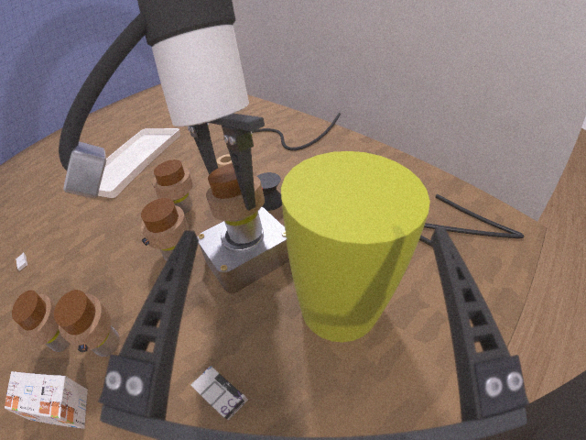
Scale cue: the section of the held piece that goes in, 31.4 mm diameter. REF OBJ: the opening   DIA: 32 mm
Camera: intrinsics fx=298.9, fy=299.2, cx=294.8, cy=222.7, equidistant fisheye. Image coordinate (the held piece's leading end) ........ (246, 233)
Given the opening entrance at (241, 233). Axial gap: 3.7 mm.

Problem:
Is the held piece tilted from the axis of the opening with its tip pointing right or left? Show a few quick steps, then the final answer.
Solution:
Tip at (246, 233)
50 mm back along its center line: (232, 185)
If it were straight, that would be at (237, 189)
The difference has a component of 4.1 px left
At about 1.22 px/mm, that's 4.1 / 1.22 = 3.4 mm
Its back end leans asin(3.4 / 50) = 4° that way, so its tip points right
Answer: Right
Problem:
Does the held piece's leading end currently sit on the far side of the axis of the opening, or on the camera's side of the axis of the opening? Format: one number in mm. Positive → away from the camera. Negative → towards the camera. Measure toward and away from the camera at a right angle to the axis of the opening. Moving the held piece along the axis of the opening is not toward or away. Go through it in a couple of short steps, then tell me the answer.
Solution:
Tip at (246, 233), opening at (241, 233)
Gap along the axis ≈ 3.7 mm
Pushed straight in, it lands at (246, 235)
Its miss has a component of 3.5 px towards the camera
Scale that way ≈ 0.75 px/mm
Offset = 3.5 / 0.75 = 4.7 mm
Answer: -4.7
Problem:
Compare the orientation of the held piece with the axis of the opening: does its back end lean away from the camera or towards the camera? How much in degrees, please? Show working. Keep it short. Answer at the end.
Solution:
If it were straight, the held piece would be seen about 46° from end-on
It's seen about 56° from end-on
Its back end leans 56 - 46 = 10° away from the camera, so its tip points towards the camera
Answer: 10 deg away
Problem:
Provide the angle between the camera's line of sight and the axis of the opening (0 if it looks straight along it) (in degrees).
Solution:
46
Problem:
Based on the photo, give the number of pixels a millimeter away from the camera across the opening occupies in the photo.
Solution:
0.7
